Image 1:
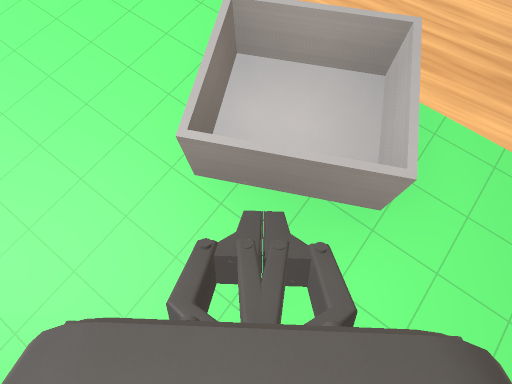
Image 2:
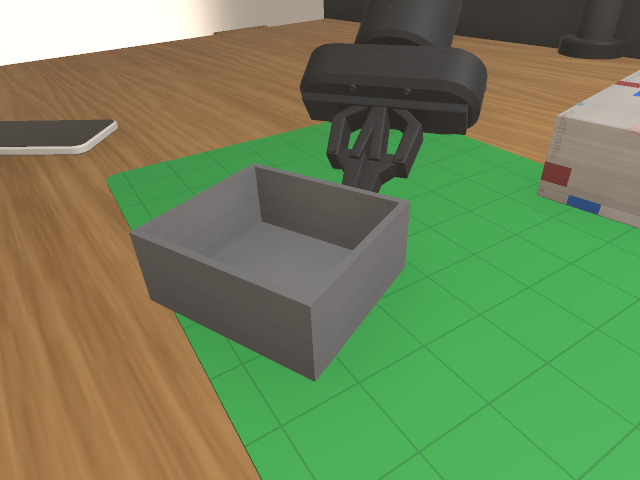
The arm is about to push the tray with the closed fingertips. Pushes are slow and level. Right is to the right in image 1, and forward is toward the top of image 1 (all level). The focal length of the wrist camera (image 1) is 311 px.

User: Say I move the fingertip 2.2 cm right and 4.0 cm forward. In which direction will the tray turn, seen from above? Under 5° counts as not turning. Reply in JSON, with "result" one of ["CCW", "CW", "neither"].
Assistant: {"result": "CCW"}

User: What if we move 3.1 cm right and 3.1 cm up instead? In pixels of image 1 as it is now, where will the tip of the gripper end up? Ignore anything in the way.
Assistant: (352, 201)
